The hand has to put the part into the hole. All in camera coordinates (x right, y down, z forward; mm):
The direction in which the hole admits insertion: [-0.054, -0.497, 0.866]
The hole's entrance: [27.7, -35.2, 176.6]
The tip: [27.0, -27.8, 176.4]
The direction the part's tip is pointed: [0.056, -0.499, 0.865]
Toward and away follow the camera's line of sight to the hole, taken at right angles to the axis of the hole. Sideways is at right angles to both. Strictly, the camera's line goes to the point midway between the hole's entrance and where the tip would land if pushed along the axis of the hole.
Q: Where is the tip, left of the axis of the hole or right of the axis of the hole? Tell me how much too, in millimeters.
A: Left, 4.0 mm
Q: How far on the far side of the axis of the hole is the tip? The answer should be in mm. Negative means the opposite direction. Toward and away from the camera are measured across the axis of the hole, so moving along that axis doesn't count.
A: 5.0
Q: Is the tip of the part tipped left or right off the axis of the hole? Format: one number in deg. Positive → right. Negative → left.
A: 5.5
